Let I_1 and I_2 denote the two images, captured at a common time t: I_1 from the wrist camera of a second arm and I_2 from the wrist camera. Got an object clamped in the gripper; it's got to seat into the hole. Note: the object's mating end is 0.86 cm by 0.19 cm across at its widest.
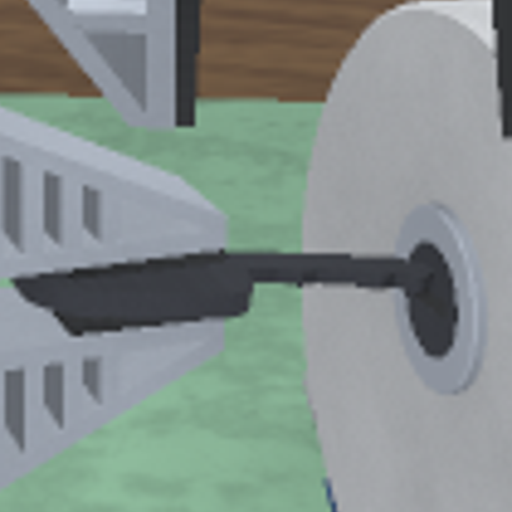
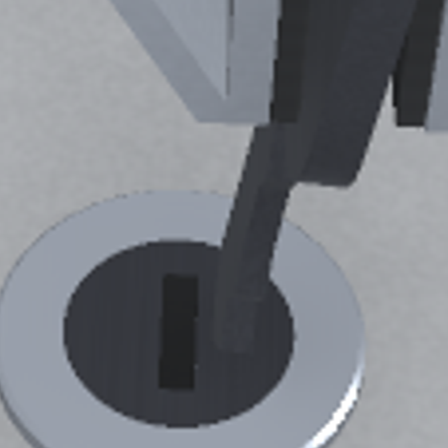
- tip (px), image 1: (428, 275)
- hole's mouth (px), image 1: (430, 299)
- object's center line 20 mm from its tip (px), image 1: (278, 270)
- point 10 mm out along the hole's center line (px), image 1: (356, 308)
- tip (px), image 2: (227, 325)
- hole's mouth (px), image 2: (178, 331)
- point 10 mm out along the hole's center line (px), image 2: (184, 233)
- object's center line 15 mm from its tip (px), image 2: (272, 175)
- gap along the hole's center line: 0.3 mm
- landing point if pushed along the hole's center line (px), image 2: (227, 328)
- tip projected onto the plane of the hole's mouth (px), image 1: (430, 275)
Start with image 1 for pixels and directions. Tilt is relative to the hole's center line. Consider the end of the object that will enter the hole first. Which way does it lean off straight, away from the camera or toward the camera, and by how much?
Away from the camera, 2°
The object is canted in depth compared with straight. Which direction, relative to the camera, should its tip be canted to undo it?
Toward the camera
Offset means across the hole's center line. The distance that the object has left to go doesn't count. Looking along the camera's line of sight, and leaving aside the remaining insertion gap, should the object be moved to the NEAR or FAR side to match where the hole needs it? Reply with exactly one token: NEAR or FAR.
FAR
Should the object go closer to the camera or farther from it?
Farther
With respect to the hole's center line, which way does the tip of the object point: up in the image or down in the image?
down
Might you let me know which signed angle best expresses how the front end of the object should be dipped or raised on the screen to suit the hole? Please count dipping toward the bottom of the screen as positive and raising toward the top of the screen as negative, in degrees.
-7°
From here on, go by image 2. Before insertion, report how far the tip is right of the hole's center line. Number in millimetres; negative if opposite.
3.1
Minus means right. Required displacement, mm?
3.1 mm
